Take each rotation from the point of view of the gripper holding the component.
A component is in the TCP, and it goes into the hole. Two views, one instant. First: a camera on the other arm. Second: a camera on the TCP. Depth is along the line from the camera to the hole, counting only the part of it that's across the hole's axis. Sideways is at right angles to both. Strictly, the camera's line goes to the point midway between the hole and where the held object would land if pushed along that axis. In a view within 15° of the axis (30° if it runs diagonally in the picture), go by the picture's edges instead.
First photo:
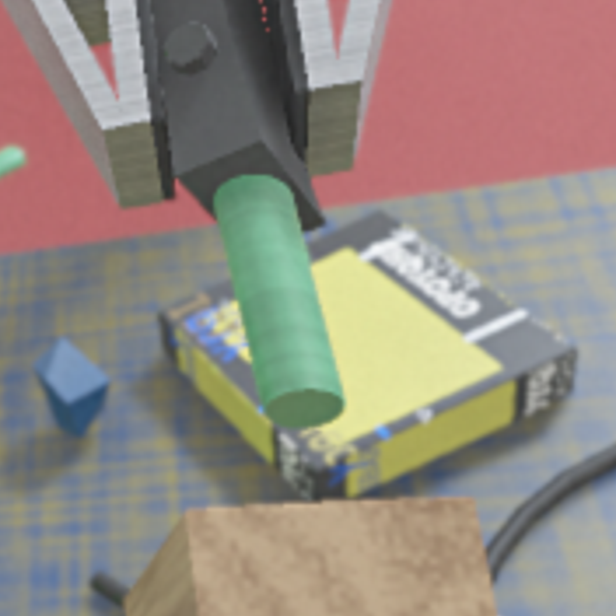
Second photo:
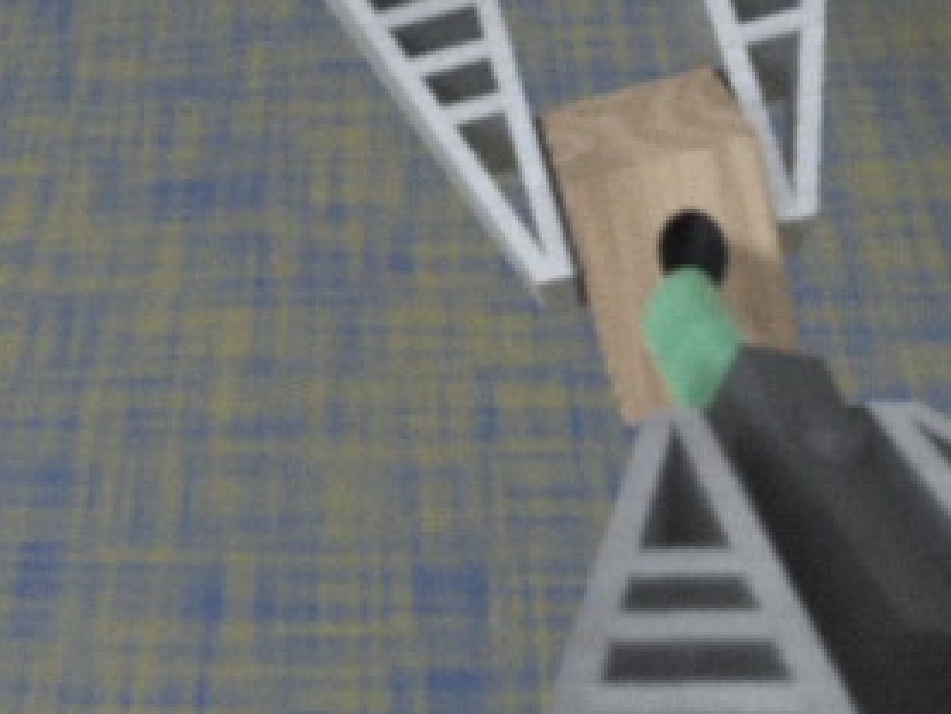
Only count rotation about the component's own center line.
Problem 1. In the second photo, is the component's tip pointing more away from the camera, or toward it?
Away
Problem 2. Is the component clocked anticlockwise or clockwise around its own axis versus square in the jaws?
Clockwise
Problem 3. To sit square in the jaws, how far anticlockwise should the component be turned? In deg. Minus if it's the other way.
+18
